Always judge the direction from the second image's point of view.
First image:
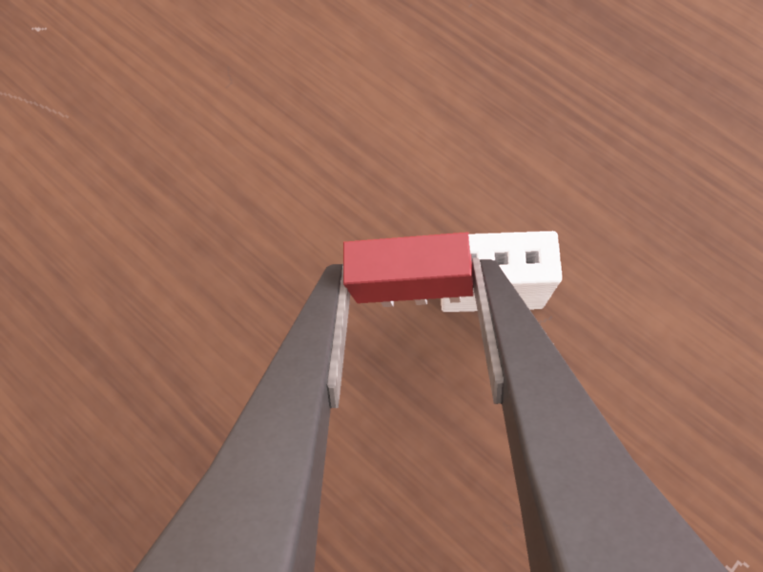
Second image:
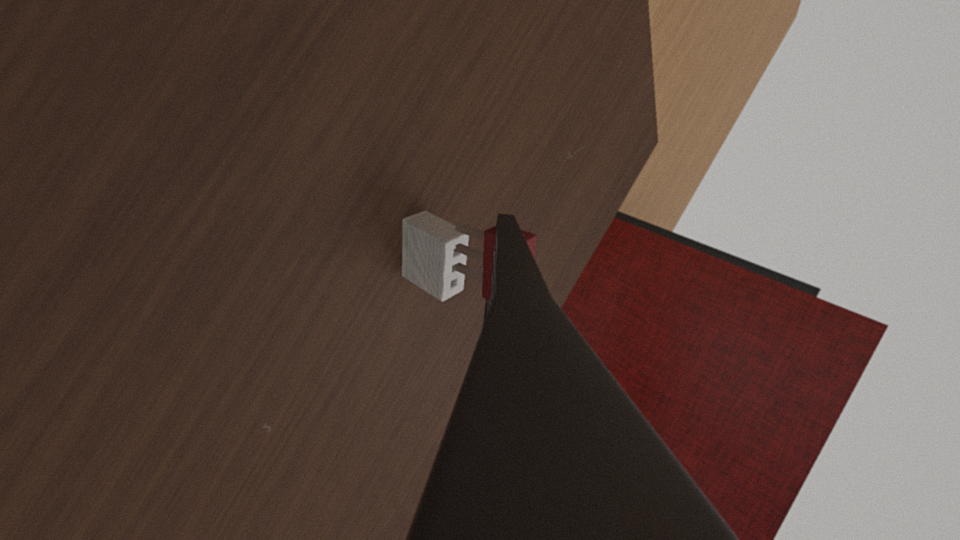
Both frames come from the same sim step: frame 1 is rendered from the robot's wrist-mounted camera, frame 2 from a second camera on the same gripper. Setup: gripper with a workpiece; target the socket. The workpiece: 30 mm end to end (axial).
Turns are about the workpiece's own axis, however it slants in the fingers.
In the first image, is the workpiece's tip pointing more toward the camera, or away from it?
Away
